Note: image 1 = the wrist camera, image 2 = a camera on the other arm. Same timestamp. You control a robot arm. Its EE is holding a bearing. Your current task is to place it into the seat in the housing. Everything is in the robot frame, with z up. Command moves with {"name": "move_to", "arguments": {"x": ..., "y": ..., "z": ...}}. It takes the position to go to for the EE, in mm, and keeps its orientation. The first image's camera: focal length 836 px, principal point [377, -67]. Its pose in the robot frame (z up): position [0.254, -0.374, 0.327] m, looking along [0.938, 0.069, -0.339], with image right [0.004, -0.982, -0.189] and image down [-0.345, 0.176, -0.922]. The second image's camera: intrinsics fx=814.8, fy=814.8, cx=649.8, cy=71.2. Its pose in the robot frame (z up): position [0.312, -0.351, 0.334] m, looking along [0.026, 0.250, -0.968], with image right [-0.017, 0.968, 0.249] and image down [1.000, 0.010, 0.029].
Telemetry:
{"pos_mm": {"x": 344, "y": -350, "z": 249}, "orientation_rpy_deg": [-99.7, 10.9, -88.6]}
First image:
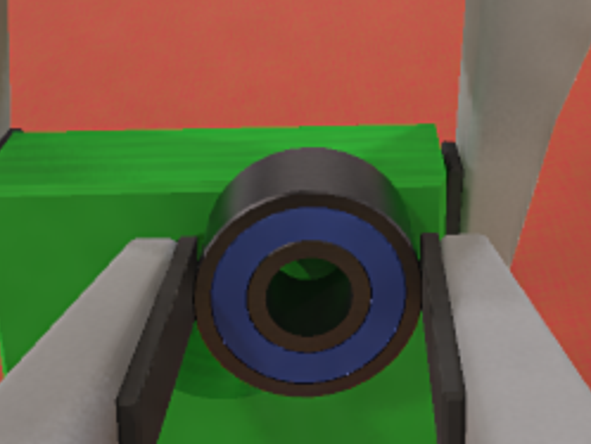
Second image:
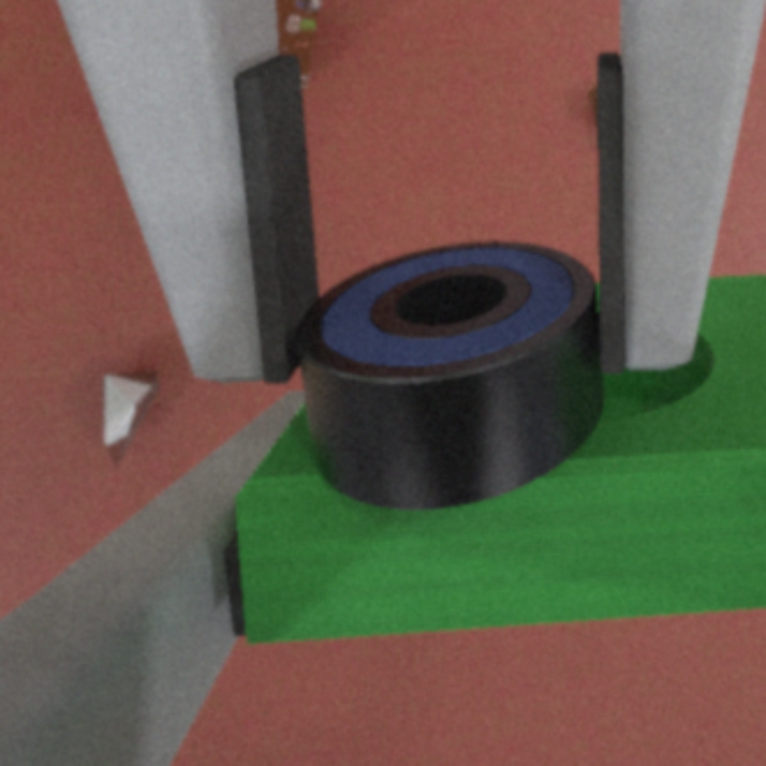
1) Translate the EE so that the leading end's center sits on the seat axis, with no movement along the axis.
{"name": "move_to", "arguments": {"x": 342, "y": -334, "z": 238}}

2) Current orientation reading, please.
[-99.7, 10.9, -88.6]
